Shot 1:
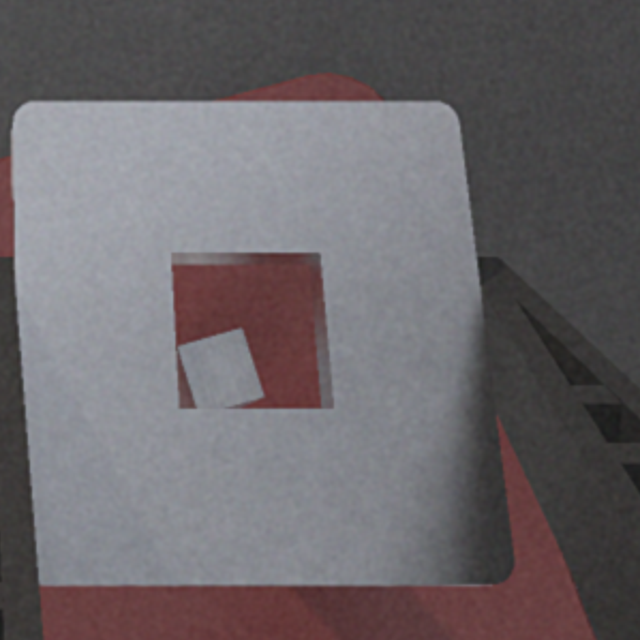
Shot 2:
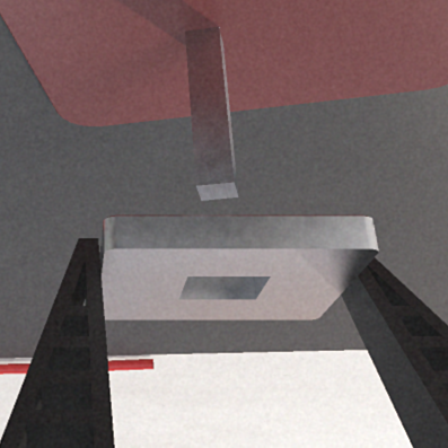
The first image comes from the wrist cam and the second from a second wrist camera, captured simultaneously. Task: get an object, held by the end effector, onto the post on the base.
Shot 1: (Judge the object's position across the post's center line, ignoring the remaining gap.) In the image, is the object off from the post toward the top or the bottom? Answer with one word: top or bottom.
top
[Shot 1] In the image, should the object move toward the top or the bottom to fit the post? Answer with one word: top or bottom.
bottom
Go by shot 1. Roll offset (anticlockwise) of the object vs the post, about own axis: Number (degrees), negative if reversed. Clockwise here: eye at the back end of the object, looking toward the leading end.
-15.4
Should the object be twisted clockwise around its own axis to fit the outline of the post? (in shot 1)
No
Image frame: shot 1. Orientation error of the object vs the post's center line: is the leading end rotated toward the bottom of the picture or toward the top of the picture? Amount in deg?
1.9° down
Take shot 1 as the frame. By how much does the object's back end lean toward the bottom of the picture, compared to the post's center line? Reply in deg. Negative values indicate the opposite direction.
-1.9
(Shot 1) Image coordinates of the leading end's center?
[241, 338]
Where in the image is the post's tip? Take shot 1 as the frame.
[220, 371]
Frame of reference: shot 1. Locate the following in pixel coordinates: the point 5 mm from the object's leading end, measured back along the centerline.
[249, 330]
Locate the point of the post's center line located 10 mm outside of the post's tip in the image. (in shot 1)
[237, 361]
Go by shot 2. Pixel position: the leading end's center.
[220, 257]
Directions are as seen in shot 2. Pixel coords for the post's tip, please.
[217, 191]
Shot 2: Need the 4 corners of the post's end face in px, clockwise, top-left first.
[196, 185], [234, 182], [238, 197], [201, 200]
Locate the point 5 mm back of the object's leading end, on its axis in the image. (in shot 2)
[222, 284]
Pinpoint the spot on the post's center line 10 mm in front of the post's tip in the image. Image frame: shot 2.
[221, 242]
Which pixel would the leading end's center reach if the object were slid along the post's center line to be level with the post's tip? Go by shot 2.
[215, 195]
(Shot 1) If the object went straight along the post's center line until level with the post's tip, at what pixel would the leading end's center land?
[221, 352]
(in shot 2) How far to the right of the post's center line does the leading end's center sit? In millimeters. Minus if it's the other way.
-0.5
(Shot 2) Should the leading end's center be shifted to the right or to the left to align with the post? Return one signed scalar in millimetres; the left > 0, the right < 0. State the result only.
-0.5
